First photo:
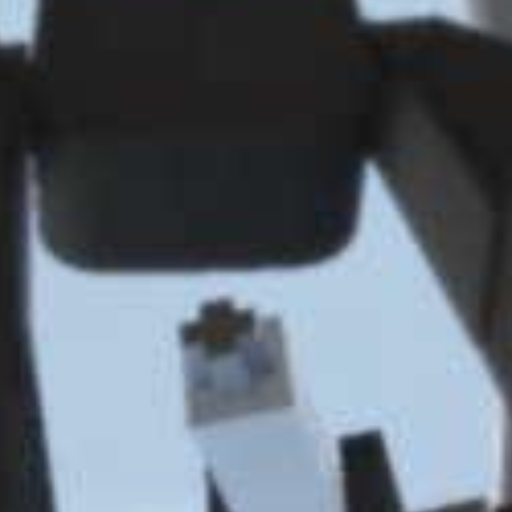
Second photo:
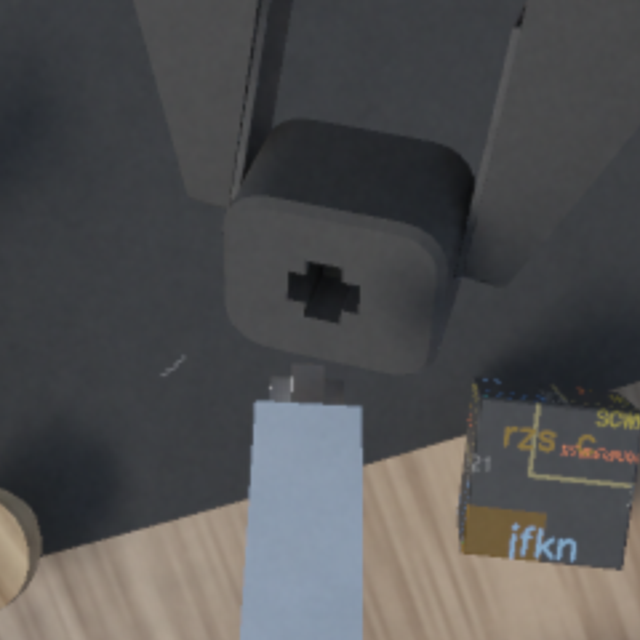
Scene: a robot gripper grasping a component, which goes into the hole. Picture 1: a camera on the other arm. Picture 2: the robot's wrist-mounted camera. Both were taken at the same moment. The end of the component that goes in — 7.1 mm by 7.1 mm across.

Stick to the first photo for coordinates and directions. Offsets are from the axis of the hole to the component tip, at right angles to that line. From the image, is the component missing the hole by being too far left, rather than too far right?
No
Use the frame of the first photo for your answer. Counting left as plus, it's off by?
-3.1 mm
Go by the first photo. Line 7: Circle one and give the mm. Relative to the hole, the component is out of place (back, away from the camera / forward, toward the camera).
Forward, toward the camera, 2.3 mm
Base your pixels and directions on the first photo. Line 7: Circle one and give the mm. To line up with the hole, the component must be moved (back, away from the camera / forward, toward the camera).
Back, away from the camera, 2.3 mm
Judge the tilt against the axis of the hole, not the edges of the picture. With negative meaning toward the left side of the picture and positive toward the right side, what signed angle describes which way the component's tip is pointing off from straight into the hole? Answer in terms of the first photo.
-15°
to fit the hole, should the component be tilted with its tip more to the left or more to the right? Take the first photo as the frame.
right
